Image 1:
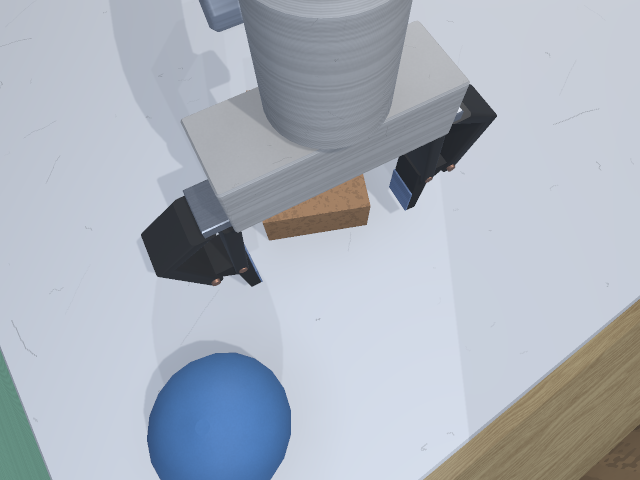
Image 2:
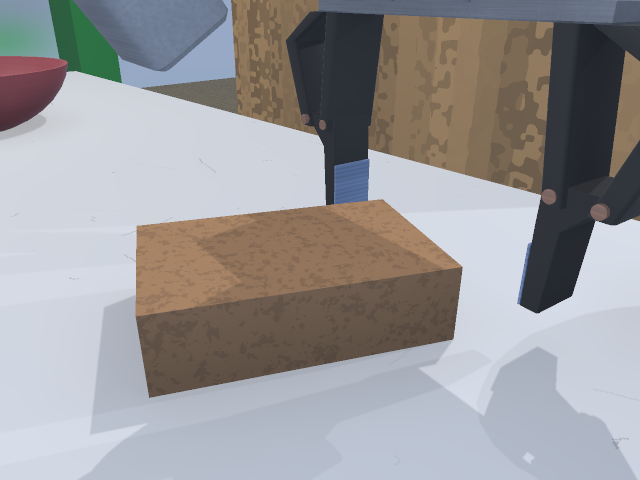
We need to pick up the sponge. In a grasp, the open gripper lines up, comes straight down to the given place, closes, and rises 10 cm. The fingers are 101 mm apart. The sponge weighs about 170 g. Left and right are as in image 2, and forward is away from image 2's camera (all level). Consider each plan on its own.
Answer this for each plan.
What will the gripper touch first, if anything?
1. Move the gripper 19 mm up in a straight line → Nothing
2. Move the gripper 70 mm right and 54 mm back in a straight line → The sponge
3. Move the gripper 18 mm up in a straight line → Nothing
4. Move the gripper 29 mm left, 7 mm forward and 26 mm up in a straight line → Nothing
